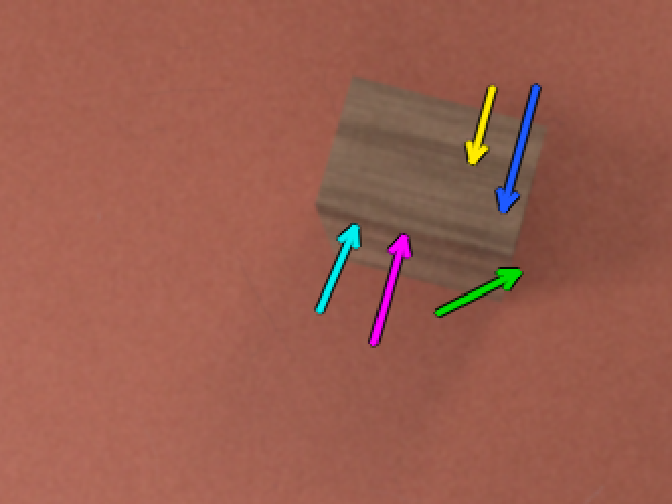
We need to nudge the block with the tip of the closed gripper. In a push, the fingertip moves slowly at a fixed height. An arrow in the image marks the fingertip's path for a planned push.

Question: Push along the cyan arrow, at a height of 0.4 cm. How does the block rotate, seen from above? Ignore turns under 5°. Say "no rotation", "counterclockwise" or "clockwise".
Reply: clockwise
